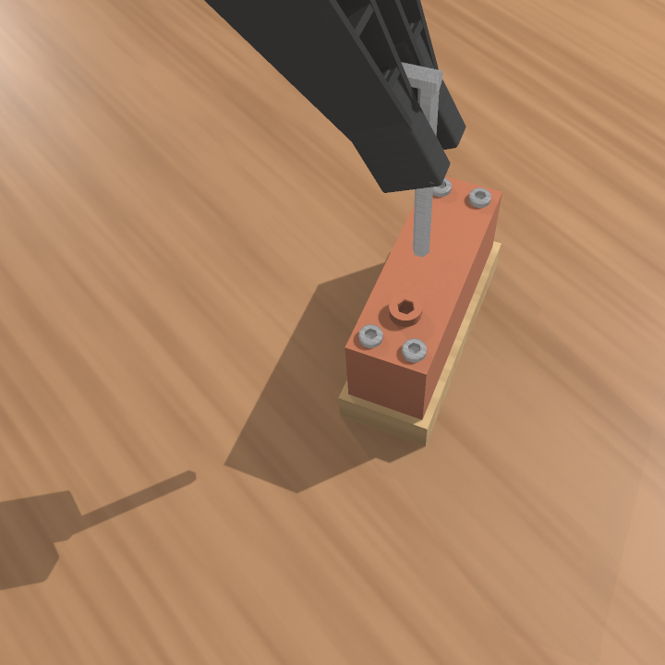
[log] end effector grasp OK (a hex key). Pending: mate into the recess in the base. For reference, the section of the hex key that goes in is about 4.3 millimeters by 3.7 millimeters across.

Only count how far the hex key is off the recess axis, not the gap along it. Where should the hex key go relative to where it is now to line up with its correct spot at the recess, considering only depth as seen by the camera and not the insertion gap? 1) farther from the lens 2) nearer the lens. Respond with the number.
1
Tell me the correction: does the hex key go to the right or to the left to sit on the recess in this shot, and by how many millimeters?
To the left, 3 millimeters
